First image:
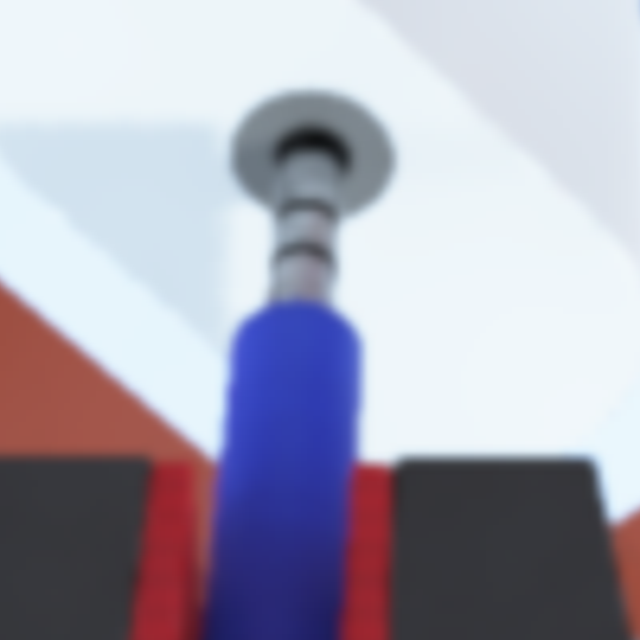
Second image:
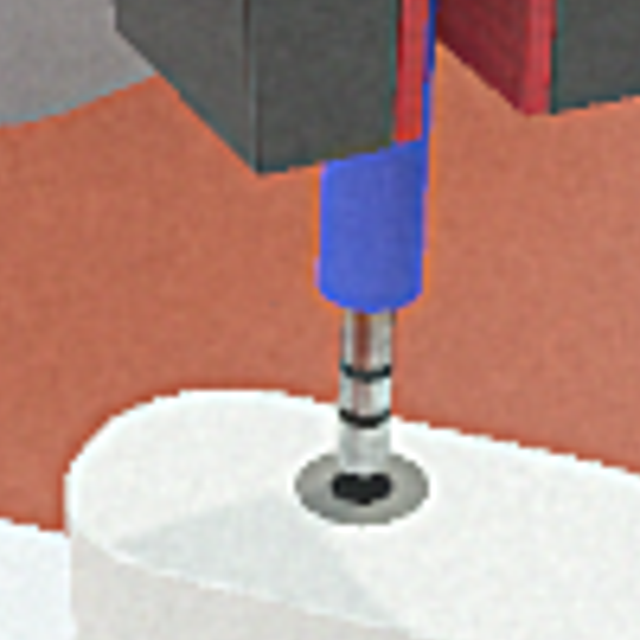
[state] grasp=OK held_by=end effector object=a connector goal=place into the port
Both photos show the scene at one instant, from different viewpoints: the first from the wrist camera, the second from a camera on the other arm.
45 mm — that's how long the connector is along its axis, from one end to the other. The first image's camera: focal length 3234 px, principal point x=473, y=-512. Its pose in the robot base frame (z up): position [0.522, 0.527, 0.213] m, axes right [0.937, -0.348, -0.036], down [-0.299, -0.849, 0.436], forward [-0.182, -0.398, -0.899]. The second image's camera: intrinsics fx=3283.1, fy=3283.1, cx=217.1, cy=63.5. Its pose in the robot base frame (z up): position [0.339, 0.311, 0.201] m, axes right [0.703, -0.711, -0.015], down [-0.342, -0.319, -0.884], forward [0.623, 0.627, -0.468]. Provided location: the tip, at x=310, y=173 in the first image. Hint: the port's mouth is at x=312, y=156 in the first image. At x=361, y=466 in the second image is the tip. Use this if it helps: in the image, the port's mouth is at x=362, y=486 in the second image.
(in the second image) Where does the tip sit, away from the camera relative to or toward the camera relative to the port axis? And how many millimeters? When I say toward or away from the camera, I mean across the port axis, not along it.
Away, 0.1 mm
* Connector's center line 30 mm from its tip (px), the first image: x=279, y=596
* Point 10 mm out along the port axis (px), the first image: x=296, y=279
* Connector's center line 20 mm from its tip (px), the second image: x=373, y=203
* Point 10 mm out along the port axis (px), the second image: x=362, y=359
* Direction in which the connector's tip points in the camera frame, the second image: [-0.02, 0.89, 0.46]
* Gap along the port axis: 1.5 mm
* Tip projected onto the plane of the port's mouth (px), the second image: x=361, y=485
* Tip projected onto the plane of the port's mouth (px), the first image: x=312, y=155
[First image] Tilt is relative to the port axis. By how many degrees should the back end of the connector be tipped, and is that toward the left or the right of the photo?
2°, toward the left.
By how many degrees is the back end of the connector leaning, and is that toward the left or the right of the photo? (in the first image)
2°, toward the right.
